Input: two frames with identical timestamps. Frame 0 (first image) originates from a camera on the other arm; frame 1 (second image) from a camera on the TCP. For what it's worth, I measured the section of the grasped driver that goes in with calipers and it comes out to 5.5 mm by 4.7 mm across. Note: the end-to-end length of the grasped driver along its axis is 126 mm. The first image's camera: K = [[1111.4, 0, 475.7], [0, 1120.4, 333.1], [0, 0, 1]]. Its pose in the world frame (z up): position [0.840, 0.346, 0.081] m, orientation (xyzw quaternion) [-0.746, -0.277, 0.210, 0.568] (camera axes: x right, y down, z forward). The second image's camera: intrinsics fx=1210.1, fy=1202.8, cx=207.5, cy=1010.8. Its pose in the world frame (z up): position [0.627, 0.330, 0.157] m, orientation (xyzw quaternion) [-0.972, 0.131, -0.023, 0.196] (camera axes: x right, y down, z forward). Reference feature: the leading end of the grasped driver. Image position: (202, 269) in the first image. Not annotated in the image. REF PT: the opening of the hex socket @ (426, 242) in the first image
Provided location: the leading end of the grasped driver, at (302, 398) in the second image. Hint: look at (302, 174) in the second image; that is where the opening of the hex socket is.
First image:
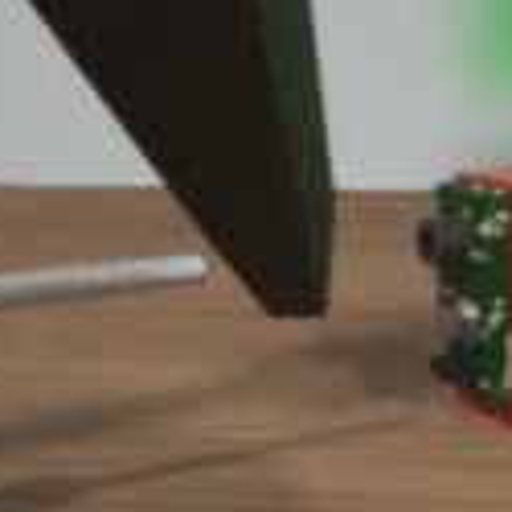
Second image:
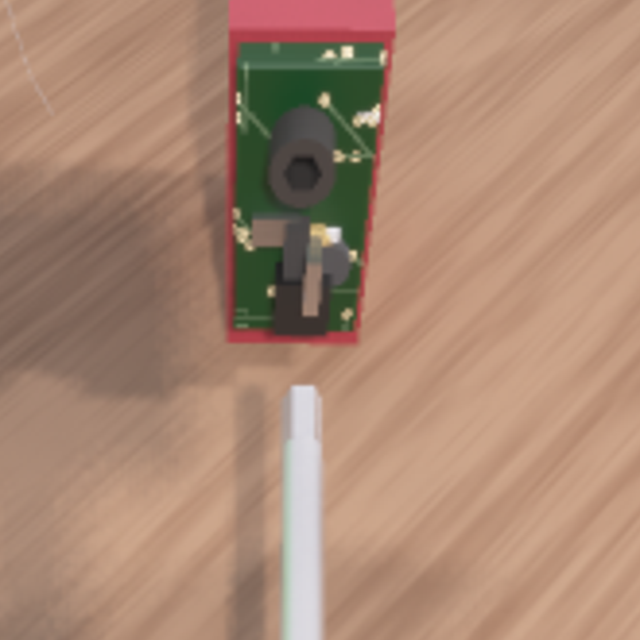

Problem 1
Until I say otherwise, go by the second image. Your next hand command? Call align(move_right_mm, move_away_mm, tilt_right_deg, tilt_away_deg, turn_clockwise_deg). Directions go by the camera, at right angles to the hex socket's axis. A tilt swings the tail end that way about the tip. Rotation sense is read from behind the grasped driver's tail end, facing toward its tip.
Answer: align(0.0, -0.2, 0, 0, 0)
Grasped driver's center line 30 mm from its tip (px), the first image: (26, 289)
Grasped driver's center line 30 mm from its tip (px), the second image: (301, 570)
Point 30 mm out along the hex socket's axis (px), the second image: (302, 313)
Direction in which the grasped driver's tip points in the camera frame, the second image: [0.03, -0.92, 0.39]
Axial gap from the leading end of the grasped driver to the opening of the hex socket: 46.4 mm
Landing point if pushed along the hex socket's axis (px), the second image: (302, 175)
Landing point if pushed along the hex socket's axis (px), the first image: (426, 243)
